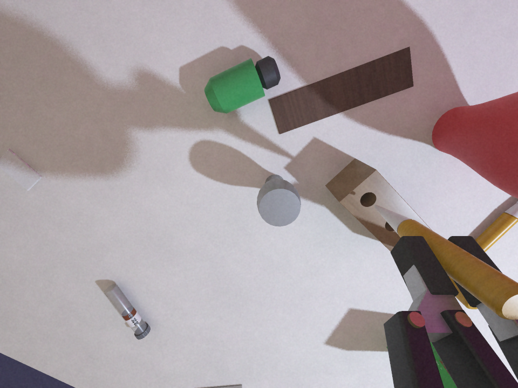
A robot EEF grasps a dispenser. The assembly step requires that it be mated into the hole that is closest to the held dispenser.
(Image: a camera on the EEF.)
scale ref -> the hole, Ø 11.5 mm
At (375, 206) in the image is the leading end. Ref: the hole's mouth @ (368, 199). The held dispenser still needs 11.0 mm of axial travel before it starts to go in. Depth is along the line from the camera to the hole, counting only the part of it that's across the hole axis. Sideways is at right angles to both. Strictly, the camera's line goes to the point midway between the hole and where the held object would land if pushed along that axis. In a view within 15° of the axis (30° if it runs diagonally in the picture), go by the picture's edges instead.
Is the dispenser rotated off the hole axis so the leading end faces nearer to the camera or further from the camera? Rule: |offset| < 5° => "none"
none
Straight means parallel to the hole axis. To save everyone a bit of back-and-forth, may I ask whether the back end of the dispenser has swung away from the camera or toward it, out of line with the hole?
Toward
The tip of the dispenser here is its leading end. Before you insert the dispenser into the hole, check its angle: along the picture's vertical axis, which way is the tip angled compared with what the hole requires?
Down
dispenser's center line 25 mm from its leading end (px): (396, 220)
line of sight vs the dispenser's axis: 32°
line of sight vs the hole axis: 34°
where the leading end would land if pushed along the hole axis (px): (368, 199)
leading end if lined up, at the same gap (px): (375, 205)
